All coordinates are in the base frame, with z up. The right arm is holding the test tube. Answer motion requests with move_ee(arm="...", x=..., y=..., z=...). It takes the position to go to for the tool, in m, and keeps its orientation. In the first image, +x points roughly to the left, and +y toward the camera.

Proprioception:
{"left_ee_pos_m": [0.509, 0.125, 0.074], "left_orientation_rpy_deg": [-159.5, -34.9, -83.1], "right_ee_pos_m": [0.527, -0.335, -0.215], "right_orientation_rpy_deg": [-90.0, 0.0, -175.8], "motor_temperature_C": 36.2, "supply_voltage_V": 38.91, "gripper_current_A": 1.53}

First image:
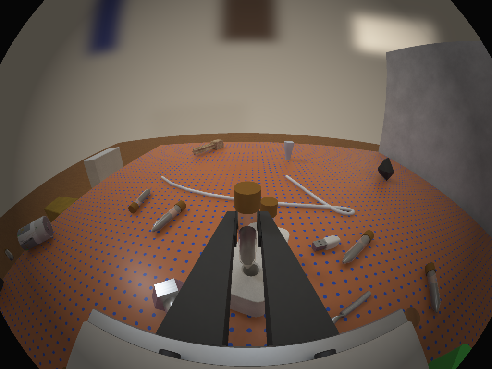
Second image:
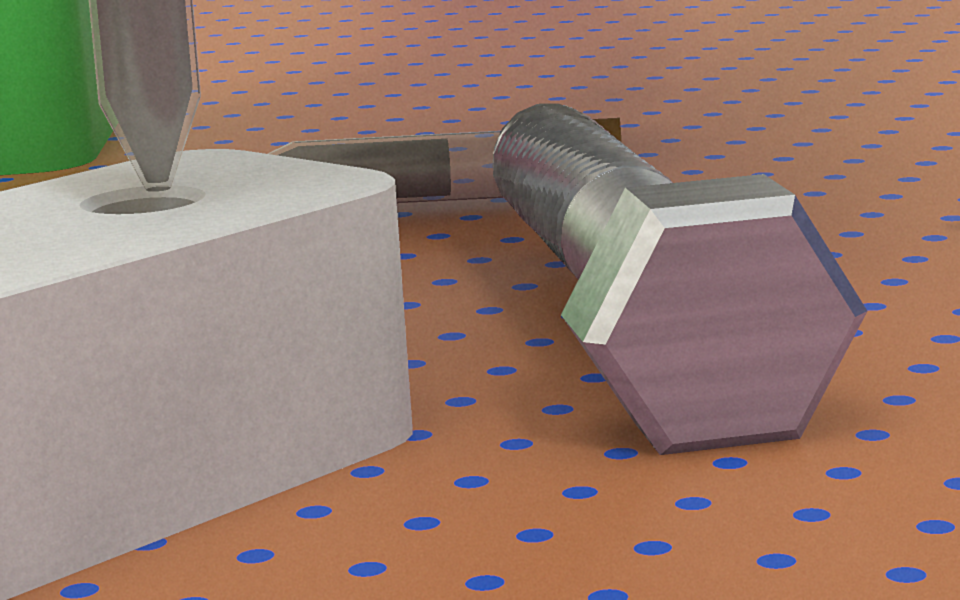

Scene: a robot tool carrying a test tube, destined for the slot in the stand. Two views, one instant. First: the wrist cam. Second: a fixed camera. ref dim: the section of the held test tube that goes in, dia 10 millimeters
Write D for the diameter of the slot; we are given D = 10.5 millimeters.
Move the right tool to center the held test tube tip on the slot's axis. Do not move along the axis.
move_ee(arm="right", x=0.525, y=-0.335, z=-0.215)

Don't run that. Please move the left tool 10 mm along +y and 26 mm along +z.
move_ee(arm="left", x=0.509, y=0.135, z=0.100)
